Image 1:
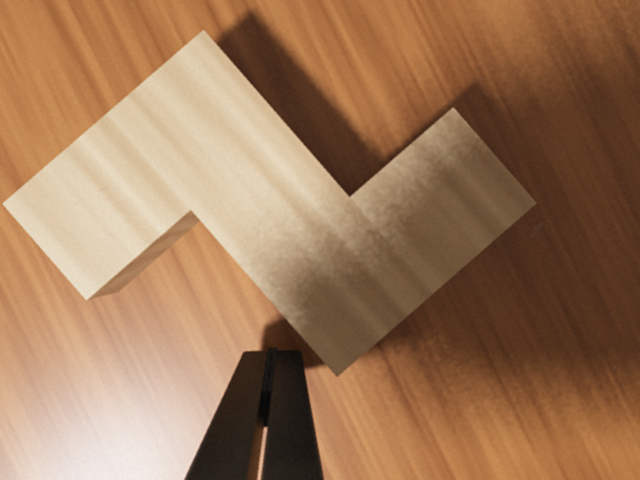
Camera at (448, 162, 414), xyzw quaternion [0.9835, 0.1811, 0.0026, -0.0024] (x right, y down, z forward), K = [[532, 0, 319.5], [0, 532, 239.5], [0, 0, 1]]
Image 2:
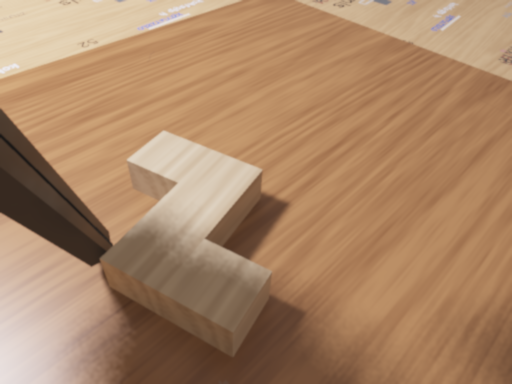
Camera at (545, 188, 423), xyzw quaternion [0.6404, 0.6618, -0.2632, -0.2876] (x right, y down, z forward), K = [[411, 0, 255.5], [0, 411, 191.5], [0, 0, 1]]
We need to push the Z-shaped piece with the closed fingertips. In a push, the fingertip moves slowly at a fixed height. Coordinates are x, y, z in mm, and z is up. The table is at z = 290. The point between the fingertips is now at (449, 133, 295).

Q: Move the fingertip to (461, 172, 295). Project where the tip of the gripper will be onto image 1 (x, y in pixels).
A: (386, 224)

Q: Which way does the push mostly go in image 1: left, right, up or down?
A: up

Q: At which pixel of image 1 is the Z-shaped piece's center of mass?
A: (273, 206)

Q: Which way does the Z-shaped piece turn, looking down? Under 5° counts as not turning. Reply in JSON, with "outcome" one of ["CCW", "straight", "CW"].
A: {"outcome": "CCW"}

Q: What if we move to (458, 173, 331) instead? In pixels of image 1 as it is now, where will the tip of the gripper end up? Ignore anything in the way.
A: (398, 201)

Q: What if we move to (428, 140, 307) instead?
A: (180, 312)

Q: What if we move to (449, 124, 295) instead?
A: (257, 405)

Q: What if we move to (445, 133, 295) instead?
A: (260, 358)

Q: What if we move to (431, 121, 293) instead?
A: (181, 385)
